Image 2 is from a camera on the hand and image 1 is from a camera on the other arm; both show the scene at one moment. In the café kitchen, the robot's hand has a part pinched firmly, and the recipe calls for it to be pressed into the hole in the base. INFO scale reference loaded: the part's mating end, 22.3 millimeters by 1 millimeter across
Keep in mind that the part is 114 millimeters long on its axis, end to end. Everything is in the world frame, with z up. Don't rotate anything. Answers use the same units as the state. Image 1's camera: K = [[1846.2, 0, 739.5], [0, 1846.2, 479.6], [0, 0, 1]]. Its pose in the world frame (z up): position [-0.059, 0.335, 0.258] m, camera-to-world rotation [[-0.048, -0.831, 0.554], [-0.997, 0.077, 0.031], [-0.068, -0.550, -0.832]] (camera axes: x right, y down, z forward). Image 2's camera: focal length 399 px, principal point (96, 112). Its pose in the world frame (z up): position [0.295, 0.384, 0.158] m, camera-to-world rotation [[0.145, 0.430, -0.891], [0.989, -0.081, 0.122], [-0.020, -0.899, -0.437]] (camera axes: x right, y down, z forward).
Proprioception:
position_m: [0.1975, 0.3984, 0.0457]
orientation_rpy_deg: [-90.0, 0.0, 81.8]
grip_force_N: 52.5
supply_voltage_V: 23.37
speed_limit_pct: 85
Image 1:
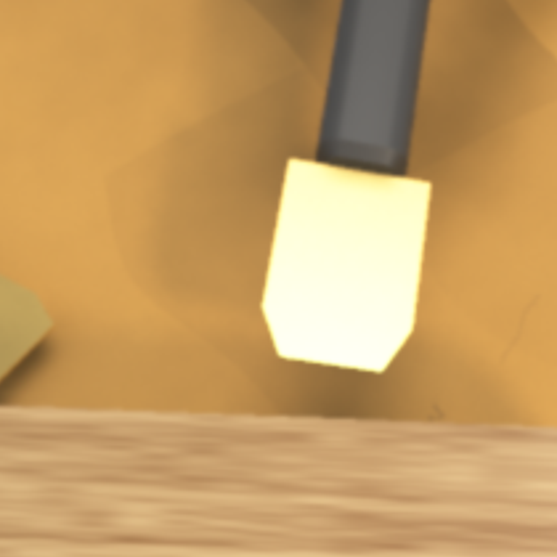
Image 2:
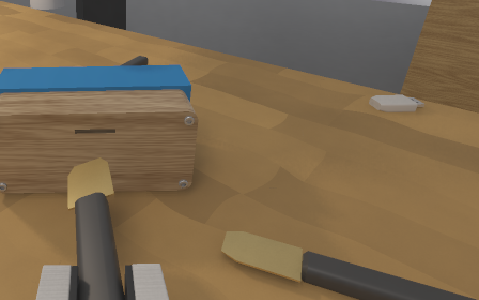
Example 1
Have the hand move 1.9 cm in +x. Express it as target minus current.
[0.0190, 0.0000, 0.0000]
